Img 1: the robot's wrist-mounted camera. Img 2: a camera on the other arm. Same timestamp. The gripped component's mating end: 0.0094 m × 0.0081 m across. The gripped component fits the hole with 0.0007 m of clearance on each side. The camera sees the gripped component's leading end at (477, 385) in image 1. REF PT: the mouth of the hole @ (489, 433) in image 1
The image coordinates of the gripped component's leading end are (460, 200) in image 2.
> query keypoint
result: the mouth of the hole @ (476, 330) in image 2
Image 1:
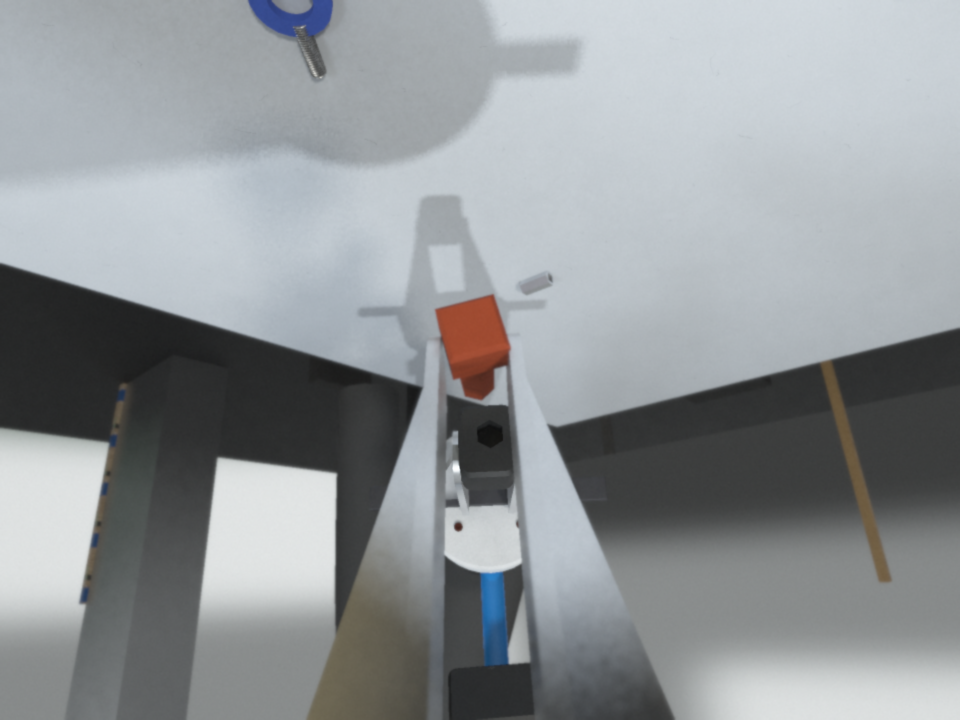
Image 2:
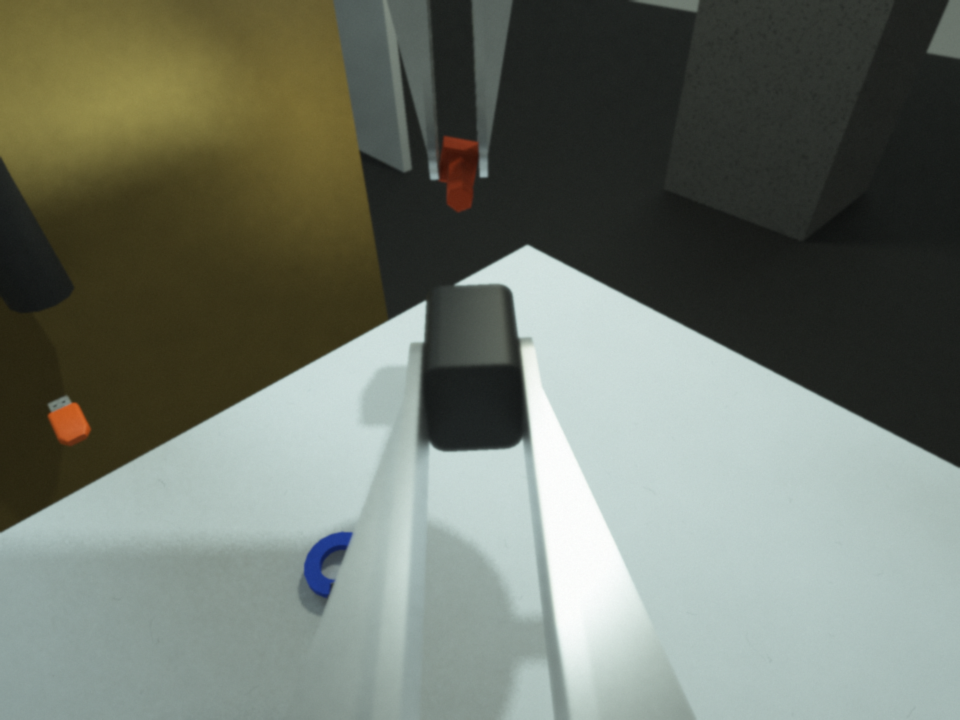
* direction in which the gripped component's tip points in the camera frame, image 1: [0.03, 0.37, 0.93]
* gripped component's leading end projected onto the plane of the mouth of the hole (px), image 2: (462, 321)
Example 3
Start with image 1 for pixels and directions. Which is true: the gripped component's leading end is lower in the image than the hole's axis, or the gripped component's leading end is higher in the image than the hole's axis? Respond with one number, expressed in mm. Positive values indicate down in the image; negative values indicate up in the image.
3
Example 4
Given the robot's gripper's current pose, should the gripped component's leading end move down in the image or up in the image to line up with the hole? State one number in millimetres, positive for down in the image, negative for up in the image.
-3
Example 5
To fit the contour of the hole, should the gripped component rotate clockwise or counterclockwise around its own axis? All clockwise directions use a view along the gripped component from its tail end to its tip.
clockwise
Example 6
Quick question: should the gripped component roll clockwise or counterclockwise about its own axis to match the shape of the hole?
clockwise
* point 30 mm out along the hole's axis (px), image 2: (473, 266)
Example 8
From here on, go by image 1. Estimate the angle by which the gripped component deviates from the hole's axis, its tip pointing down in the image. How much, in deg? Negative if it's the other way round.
0.5
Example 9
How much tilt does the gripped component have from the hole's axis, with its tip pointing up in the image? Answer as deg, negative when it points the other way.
-0.5
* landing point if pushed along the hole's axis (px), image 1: (481, 443)
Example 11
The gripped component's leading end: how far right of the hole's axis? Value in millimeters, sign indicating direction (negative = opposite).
-3
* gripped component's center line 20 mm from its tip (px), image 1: (474, 356)
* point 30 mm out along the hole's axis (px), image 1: (489, 410)
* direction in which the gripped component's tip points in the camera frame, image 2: [0.04, 0.66, -0.75]
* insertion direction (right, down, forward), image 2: [0.03, 0.67, -0.74]
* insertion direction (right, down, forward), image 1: [0.02, 0.37, 0.93]
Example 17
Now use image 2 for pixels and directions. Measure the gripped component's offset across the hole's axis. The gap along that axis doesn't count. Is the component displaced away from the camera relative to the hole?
No
